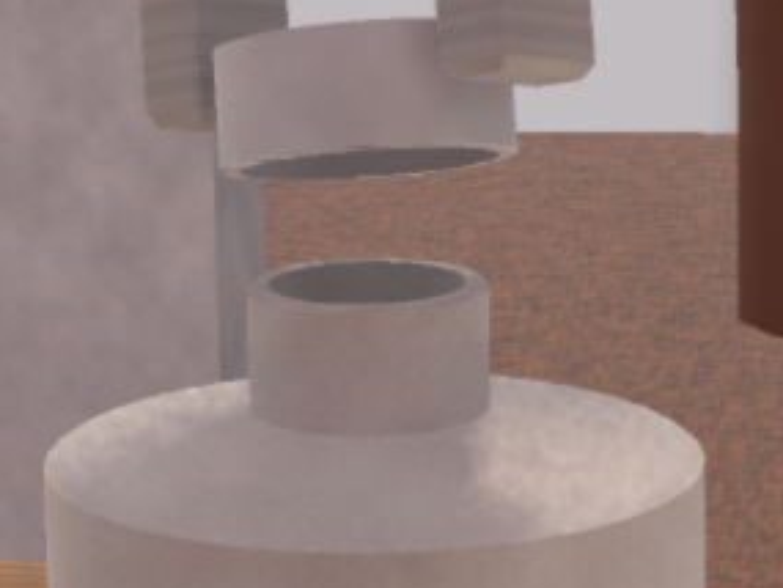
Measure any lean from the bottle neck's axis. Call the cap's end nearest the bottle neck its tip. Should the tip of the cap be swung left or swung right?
It should be swung left.
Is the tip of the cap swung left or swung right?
It's swung right.
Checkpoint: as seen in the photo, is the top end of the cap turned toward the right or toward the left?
left
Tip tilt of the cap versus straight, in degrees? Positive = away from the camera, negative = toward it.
-16°
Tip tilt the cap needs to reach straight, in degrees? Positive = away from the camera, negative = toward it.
+16°
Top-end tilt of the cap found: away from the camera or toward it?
The top end is tilted 16° away from the camera.
